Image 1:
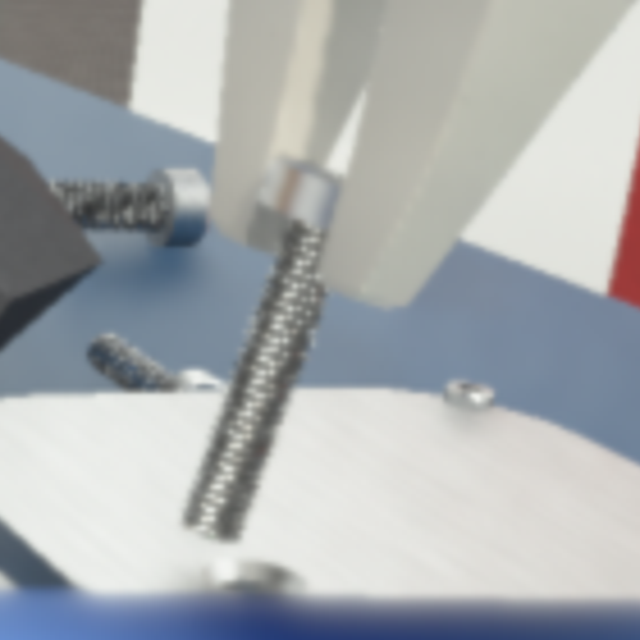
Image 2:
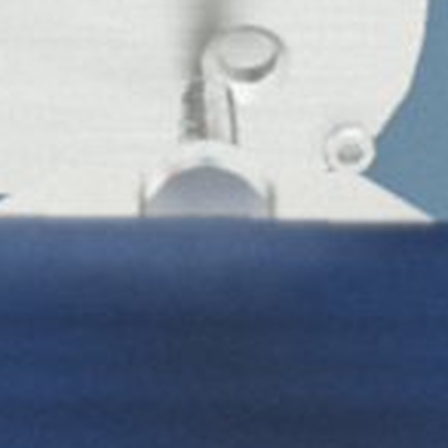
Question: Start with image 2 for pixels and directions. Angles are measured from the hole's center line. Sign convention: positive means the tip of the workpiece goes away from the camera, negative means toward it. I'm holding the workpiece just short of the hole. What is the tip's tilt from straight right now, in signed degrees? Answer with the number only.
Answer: 13.6

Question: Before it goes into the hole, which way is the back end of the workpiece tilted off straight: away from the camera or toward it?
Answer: The back end is tilted 13.6° toward the camera.

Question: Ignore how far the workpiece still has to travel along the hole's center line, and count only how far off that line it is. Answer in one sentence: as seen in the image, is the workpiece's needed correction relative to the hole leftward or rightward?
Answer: Its needed correction is rightward.

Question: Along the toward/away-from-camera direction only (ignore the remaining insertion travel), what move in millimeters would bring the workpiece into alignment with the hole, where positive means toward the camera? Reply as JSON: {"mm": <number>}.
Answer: {"mm": 2.4}
